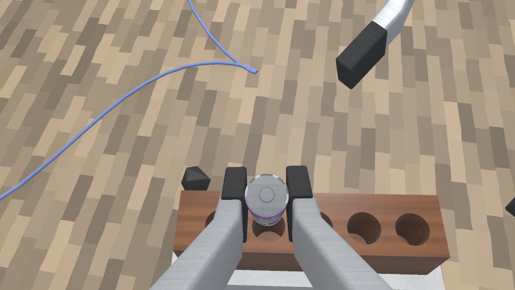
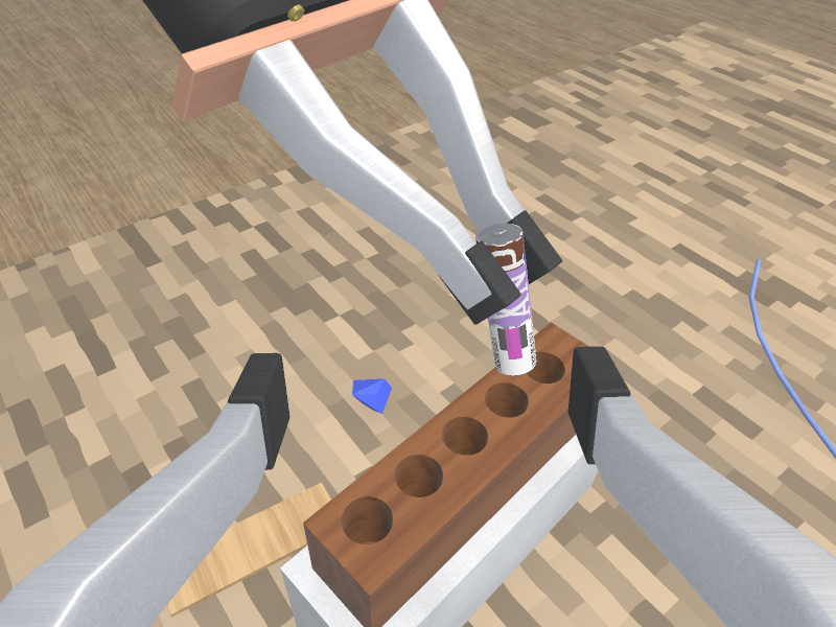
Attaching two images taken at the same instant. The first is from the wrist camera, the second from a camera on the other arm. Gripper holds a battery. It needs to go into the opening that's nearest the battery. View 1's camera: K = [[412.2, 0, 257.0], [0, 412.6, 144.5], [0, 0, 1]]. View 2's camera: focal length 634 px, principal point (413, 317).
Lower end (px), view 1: (267, 209)
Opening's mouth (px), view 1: (268, 225)
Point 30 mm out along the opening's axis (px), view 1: (268, 201)
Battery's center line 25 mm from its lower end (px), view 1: (267, 203)
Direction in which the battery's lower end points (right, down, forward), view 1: [0.03, 0.24, 0.97]
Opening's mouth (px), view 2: (506, 399)
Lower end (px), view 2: (515, 363)
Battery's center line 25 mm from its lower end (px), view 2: (507, 302)
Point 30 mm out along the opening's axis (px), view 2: (518, 343)
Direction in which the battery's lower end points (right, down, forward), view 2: [0.19, 0.82, 0.54]
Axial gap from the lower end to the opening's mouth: 20.1 mm
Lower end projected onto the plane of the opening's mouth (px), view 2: (507, 399)
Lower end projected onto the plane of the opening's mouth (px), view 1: (267, 225)
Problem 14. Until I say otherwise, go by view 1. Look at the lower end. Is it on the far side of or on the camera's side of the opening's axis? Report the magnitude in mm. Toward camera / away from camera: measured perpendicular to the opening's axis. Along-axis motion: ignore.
0.2 mm to the far side
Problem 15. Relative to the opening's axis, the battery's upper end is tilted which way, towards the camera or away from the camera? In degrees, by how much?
17 degrees towards
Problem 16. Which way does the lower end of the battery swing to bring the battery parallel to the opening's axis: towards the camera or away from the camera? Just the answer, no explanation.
Towards
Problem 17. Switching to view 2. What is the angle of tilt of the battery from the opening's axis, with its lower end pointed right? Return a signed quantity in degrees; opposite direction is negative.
15
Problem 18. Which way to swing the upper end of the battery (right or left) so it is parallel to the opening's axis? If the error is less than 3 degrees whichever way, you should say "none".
Right
